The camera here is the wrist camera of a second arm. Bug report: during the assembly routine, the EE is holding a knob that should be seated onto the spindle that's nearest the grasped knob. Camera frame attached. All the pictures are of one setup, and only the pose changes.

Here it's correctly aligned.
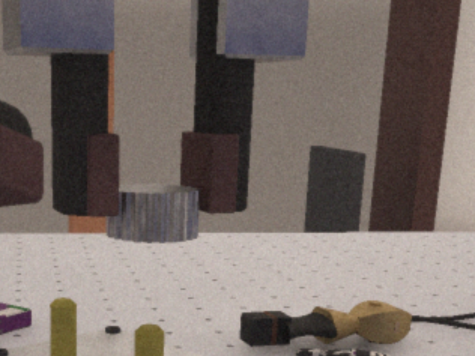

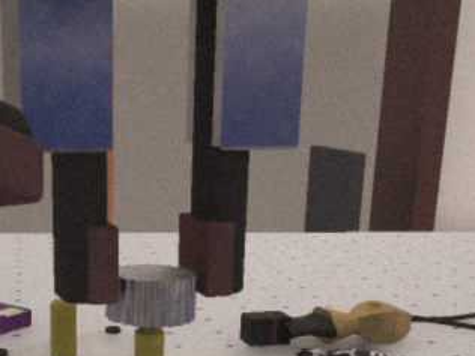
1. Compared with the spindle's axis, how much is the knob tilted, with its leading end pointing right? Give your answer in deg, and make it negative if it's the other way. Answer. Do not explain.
-1
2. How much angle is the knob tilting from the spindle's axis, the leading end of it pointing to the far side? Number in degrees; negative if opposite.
0
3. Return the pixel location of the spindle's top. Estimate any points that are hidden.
(149, 326)

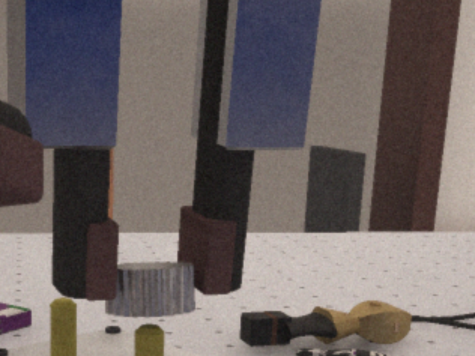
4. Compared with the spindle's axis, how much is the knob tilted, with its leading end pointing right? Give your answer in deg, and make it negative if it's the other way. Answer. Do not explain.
3
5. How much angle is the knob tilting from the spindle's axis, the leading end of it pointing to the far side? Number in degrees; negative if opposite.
-6
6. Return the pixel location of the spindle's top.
(149, 326)

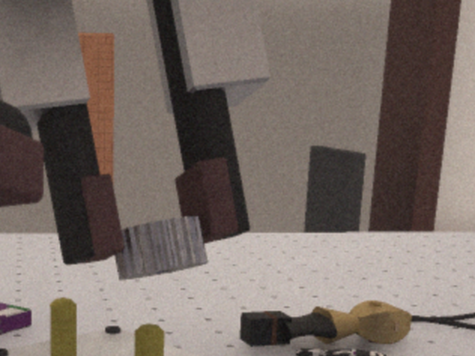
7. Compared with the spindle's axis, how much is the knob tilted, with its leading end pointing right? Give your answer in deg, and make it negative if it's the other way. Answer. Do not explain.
12
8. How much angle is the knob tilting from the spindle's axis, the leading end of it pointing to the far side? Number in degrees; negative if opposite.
-15
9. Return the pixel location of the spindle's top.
(149, 326)

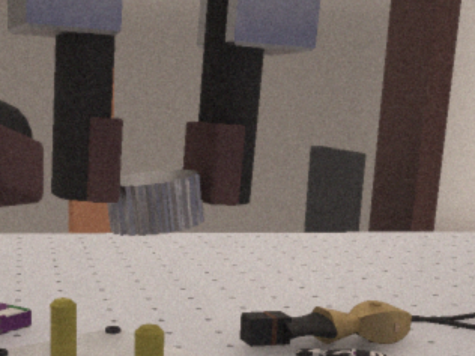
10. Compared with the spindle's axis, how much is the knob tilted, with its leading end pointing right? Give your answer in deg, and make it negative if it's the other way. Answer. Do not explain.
8
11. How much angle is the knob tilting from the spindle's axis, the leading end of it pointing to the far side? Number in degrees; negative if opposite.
3
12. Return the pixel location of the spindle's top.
(149, 326)

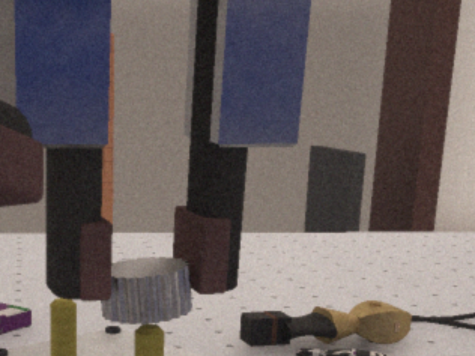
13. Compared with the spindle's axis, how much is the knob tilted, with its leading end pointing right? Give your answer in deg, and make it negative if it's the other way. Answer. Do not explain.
6
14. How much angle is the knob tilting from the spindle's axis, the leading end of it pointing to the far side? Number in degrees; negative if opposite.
2
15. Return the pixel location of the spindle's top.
(149, 326)

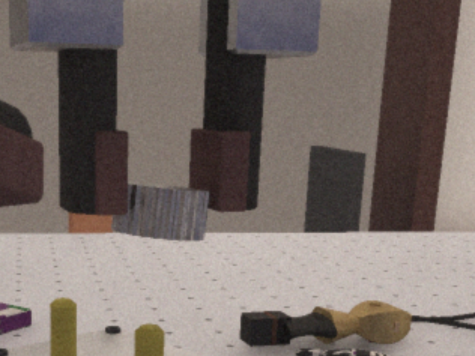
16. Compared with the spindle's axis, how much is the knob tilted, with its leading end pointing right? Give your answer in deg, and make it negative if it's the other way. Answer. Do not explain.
-5
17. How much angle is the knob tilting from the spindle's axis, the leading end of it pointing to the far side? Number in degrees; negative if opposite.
-3
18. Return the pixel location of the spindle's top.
(149, 326)

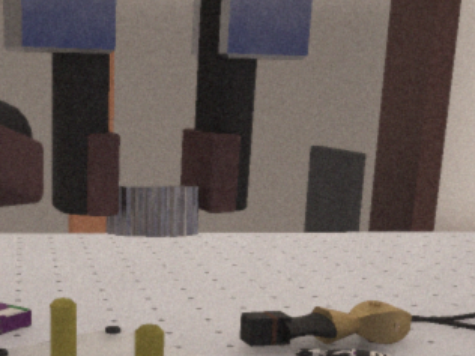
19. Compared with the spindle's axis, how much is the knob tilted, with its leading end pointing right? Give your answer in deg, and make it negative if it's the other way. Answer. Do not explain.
0
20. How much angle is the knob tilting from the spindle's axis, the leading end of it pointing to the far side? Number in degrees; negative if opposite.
-4
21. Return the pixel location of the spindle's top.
(149, 326)
